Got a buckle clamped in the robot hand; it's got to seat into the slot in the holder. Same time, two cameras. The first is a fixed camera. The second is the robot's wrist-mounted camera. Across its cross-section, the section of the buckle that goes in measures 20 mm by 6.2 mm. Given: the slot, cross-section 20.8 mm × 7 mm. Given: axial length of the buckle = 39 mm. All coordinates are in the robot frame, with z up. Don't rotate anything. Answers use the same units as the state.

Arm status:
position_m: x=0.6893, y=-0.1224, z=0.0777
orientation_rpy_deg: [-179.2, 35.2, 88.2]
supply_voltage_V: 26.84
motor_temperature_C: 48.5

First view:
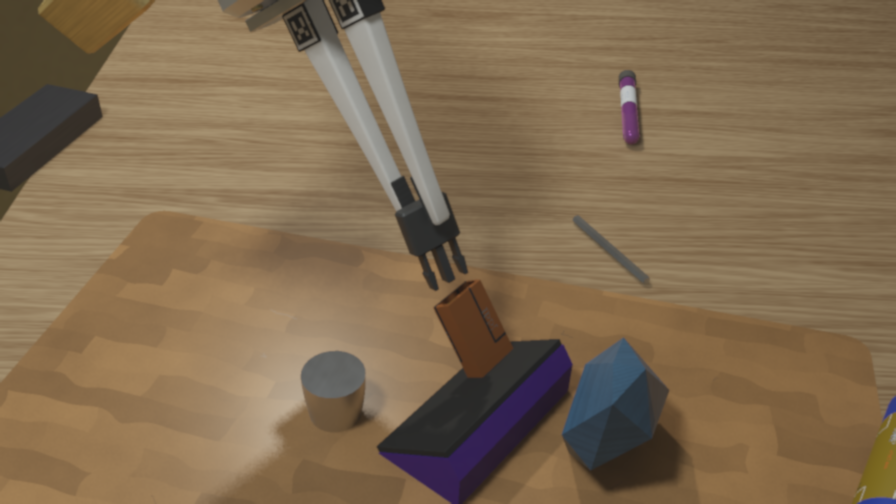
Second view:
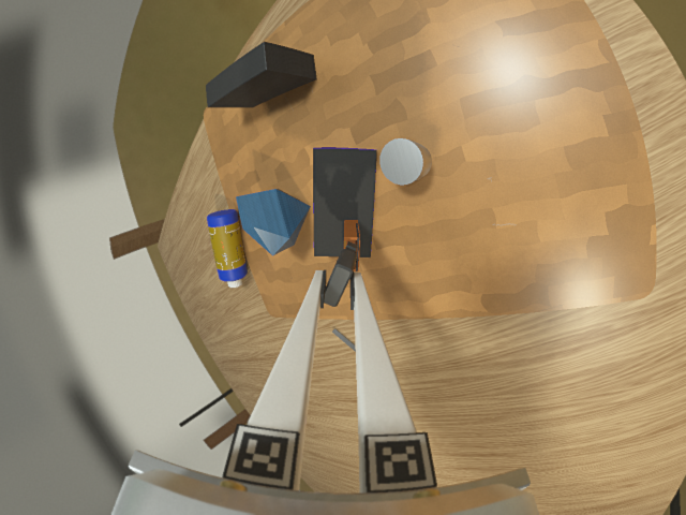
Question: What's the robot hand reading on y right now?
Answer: -0.1224 m
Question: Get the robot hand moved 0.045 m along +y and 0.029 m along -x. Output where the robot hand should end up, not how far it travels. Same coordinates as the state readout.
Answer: x=0.6603, y=-0.0774, z=0.0777
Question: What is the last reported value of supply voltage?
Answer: 26.84 V
